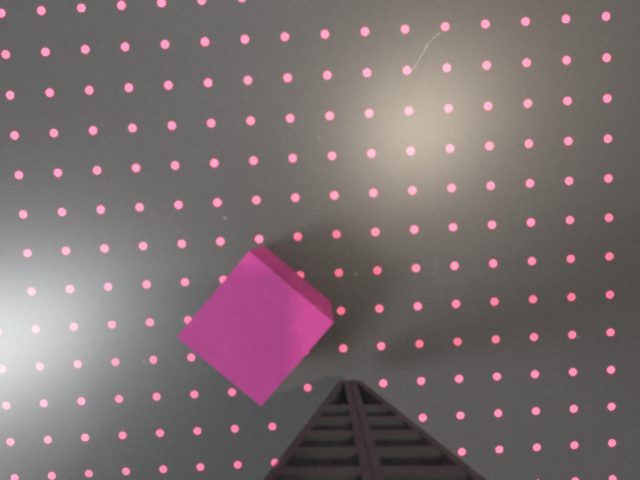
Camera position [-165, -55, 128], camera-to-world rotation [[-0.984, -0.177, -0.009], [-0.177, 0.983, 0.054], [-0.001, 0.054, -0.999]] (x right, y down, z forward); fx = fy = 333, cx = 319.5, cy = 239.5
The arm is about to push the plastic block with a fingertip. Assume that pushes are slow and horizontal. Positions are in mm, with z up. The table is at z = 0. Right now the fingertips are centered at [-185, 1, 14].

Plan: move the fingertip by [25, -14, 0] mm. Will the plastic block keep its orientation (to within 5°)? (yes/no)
yes

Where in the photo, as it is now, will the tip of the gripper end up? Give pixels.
[287, 339]

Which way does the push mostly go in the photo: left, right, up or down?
left

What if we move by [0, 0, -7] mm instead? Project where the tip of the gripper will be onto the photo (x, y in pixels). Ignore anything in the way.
[348, 380]
